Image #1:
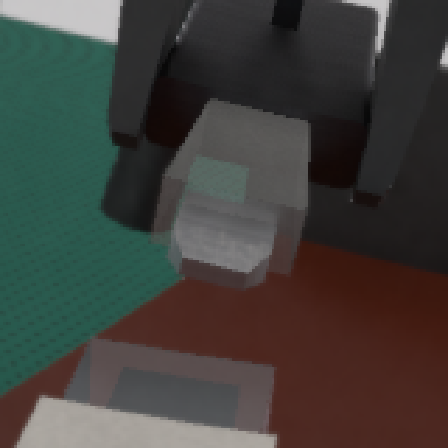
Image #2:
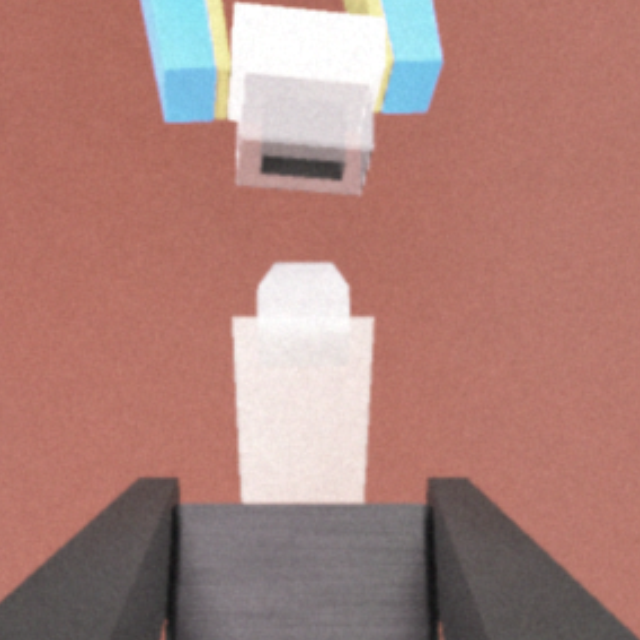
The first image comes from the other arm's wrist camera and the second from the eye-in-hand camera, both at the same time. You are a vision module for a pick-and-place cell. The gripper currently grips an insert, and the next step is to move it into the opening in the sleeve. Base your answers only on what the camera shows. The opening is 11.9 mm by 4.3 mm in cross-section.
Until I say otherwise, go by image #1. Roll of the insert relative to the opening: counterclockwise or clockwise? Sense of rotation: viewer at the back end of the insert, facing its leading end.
counterclockwise
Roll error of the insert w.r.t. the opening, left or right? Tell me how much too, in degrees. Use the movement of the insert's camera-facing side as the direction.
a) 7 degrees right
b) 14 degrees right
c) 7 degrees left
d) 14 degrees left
a
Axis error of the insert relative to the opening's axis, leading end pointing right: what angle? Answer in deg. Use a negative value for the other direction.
1
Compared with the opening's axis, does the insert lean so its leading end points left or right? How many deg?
1 degree right
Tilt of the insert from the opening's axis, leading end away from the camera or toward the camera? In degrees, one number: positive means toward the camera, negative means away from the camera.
-2
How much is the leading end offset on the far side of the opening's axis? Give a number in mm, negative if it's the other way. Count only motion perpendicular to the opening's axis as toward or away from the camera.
-3.3
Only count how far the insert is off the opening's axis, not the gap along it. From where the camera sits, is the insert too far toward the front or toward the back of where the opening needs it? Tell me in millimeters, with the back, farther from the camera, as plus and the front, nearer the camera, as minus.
-3.3 mm
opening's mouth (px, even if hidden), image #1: (179, 392)
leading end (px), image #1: (213, 274)
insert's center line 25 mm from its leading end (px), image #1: (243, 171)
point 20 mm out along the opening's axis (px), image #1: (211, 293)
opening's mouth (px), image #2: (302, 168)
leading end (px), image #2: (303, 269)
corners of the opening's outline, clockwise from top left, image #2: (262, 154), (346, 162), (341, 181), (259, 174)
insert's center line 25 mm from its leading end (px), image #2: (303, 437)
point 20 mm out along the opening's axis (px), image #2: (301, 289)
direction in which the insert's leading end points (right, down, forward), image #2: [0.00, -0.91, 0.42]
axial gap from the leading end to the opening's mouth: 19.0 mm
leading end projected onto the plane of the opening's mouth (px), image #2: (305, 153)
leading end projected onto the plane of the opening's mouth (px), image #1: (182, 367)
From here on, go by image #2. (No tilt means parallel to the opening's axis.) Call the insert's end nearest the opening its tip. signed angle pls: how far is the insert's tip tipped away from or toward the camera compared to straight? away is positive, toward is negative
+2°
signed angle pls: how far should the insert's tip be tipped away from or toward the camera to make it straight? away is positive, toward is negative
-2°
